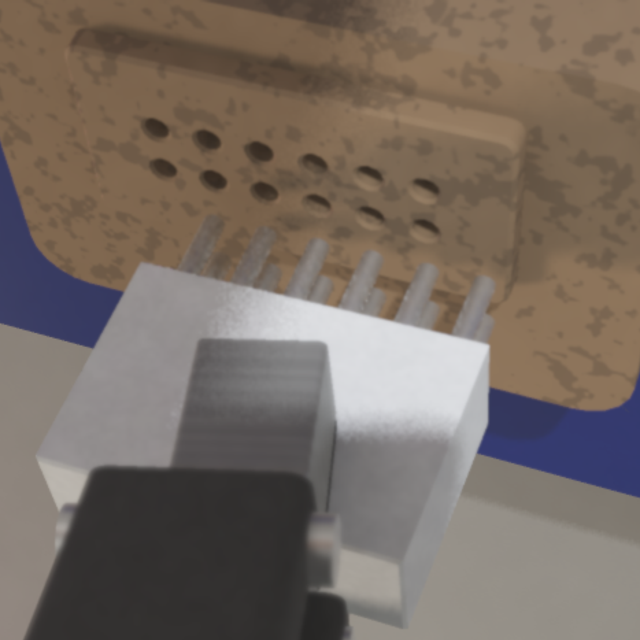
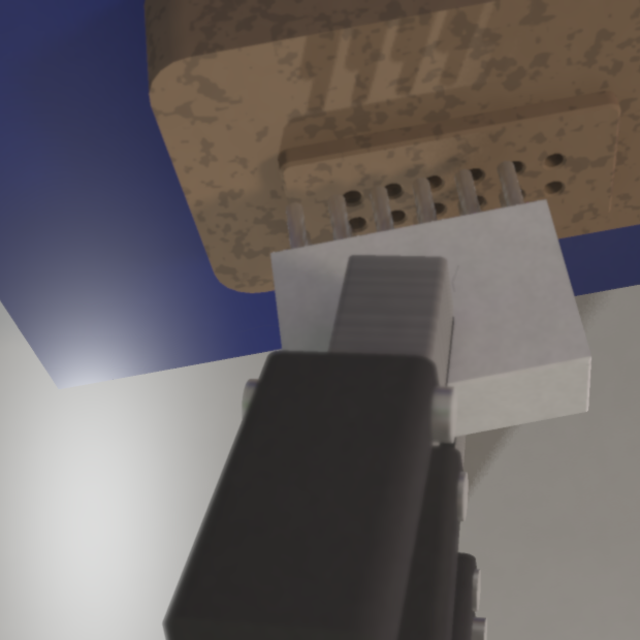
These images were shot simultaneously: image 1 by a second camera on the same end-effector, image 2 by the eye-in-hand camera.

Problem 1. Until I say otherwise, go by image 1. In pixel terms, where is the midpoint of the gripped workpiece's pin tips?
(348, 270)
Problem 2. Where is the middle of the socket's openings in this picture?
(288, 180)
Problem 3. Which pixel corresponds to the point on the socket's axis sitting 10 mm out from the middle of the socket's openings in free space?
(247, 263)
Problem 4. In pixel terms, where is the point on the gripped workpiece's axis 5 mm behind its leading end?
(328, 312)
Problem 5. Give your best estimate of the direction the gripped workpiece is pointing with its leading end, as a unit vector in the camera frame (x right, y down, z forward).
[0.38, -0.82, 0.44]
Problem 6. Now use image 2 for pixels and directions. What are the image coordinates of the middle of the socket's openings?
(454, 193)
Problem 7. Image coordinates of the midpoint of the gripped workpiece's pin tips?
(401, 201)
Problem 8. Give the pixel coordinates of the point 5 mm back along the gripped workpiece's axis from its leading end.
(408, 233)
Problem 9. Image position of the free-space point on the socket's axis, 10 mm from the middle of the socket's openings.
(468, 256)
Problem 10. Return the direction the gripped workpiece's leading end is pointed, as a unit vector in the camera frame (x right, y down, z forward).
[-0.15, -0.84, 0.52]
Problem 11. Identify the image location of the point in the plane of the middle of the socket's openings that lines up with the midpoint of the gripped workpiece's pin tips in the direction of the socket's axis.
(396, 175)
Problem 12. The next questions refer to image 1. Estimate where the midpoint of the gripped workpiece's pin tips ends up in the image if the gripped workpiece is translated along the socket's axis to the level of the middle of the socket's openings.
(363, 236)
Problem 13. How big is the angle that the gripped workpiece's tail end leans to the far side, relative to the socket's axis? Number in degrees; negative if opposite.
0
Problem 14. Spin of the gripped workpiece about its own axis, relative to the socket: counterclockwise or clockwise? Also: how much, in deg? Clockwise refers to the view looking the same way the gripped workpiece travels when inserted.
counterclockwise, 1°
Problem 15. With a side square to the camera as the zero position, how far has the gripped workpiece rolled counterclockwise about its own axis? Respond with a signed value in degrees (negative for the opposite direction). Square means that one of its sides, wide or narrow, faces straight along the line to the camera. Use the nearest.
20
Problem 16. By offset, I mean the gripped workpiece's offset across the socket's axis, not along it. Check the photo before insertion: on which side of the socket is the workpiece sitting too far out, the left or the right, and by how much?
The right, 8 mm
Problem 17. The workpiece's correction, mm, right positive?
-8 mm
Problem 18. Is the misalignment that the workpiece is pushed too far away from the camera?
Yes
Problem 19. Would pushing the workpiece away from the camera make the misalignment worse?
Yes
